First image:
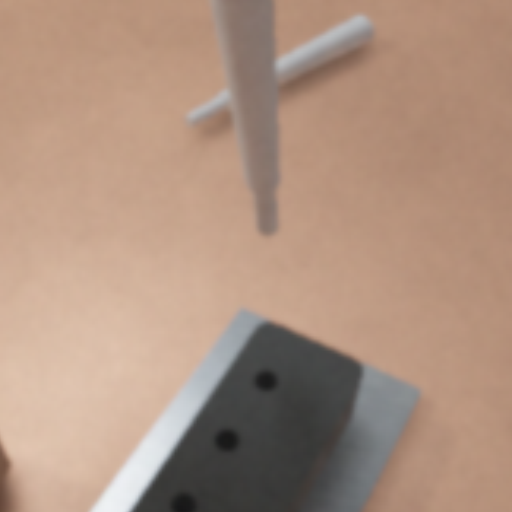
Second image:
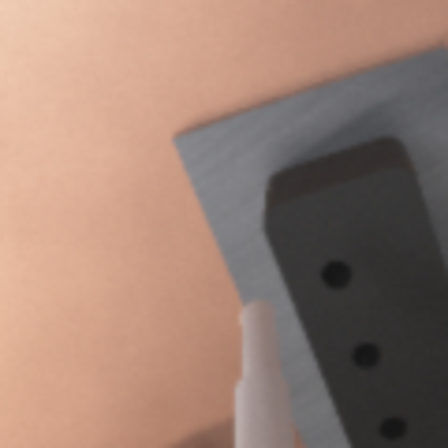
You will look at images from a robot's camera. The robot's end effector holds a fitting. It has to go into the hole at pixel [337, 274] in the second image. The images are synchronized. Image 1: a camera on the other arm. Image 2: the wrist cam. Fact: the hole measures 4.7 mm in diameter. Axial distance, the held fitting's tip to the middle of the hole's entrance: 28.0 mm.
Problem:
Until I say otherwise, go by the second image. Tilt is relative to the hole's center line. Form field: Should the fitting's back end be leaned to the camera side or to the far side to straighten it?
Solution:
The back end should be leaned 12° to the camera side.
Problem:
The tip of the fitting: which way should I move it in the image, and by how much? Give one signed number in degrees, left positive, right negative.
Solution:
-4°
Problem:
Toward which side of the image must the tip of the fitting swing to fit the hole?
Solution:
Right
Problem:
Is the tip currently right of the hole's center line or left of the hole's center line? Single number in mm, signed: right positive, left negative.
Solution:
-11
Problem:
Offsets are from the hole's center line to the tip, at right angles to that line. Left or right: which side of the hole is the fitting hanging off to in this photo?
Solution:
left
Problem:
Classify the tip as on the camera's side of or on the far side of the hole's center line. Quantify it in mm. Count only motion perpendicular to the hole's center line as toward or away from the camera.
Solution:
8 mm to the camera's side
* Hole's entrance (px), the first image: (266, 380)
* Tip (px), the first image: (267, 227)
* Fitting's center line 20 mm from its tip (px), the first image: (260, 154)
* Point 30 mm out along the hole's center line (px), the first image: (275, 277)
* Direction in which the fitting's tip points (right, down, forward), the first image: [0.12, 0.43, 0.89]
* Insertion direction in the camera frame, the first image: [0.01, 0.59, 0.81]
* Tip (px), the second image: (258, 312)
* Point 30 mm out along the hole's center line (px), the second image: (346, 380)
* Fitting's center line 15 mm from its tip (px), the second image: (262, 400)
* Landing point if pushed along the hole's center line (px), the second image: (266, 224)
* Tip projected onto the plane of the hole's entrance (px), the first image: (261, 325)
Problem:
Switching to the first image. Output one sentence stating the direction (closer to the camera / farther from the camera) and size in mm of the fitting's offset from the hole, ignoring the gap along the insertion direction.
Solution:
The fitting is 13 mm farther from the camera.
